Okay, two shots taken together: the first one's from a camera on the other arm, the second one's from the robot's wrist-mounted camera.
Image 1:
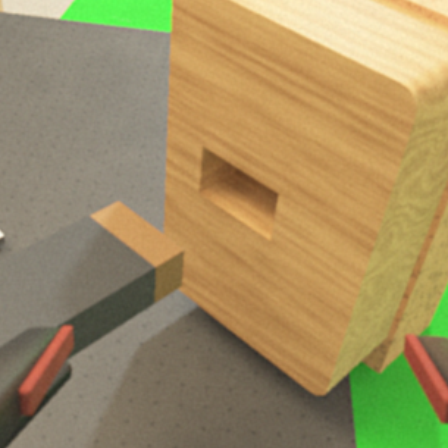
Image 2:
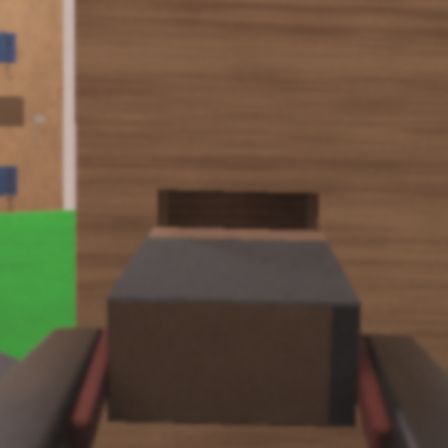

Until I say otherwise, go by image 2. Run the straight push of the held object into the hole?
Yes. It's lined up and straight, so push it straight in.
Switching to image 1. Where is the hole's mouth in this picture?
[236, 193]
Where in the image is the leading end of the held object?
[150, 242]
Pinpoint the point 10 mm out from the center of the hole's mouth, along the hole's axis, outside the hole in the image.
[215, 205]
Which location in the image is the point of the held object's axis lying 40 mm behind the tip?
[34, 309]
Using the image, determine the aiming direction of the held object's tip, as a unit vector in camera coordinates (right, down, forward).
[0.67, -0.46, 0.58]
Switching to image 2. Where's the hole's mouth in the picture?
[237, 237]
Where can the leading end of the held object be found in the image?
[236, 271]
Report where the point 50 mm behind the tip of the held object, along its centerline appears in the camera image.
[233, 348]
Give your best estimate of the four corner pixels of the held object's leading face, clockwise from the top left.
[152, 226], [321, 230], [318, 315], [151, 311]
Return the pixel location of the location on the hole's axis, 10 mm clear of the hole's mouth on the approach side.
[237, 245]
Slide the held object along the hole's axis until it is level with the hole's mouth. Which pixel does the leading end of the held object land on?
[236, 239]
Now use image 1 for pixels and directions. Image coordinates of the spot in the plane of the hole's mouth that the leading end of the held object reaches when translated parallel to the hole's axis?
[236, 193]
